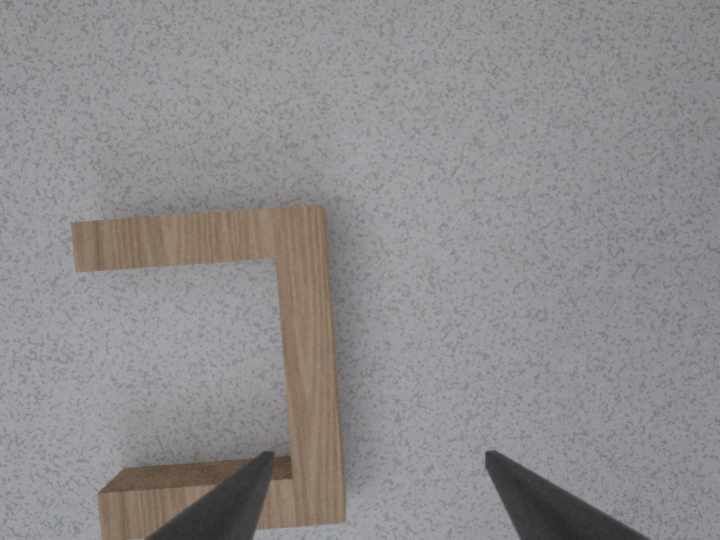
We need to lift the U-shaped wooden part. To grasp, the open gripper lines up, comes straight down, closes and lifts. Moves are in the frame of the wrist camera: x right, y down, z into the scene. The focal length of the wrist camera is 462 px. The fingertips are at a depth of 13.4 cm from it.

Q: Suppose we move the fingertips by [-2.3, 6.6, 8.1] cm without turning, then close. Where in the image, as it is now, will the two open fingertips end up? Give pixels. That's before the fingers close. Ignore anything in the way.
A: [256, 530] and [387, 530]

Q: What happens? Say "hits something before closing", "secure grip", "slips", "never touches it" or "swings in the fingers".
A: never touches it

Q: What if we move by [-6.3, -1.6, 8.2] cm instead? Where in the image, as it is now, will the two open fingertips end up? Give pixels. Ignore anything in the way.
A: [171, 353] and [302, 353]
